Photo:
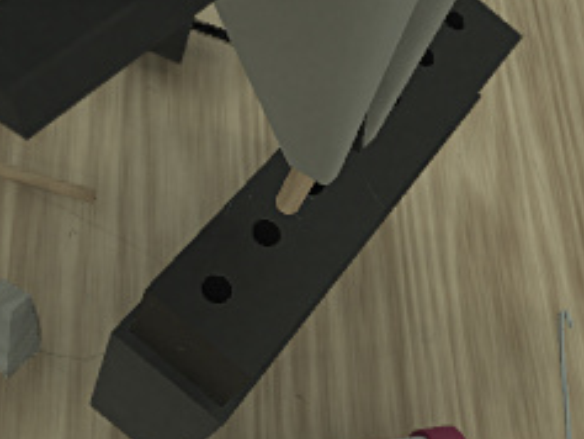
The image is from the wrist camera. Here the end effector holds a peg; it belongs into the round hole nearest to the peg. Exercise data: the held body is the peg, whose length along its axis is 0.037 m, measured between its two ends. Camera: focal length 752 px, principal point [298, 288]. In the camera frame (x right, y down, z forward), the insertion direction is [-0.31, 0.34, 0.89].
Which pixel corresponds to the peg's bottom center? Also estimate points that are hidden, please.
[287, 203]
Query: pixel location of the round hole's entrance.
[266, 232]
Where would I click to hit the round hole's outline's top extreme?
[266, 219]
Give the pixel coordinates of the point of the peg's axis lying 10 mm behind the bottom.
[301, 178]
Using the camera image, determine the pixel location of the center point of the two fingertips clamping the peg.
[331, 151]
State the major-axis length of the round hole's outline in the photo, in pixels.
29 px
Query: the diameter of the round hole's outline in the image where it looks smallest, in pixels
25 px
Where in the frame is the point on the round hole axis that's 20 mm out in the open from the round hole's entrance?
[293, 191]
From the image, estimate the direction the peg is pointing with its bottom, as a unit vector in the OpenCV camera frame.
[-0.28, 0.39, 0.88]
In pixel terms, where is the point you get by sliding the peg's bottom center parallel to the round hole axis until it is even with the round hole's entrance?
[270, 229]
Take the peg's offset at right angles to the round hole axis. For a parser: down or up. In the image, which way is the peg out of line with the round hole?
up
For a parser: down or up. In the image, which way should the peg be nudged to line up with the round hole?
down
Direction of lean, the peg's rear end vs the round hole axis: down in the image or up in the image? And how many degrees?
Up, 3°
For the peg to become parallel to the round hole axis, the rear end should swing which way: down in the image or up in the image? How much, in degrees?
Down, 3°
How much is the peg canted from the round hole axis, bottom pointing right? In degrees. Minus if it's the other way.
1
